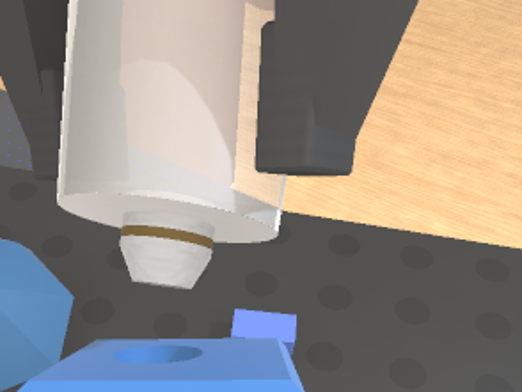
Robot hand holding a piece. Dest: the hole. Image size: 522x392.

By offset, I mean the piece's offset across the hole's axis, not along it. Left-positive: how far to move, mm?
1.3 mm

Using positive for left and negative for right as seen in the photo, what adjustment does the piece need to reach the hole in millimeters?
+1.3 mm

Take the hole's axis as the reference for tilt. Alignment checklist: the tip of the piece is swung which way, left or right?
left

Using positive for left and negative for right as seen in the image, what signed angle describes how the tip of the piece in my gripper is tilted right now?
10°

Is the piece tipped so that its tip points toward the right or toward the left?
Its tip points toward the left.

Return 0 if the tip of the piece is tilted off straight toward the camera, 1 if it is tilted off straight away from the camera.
0

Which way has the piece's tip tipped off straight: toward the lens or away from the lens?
Toward the lens, by 5°.

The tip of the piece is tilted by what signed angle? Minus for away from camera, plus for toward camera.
+5°
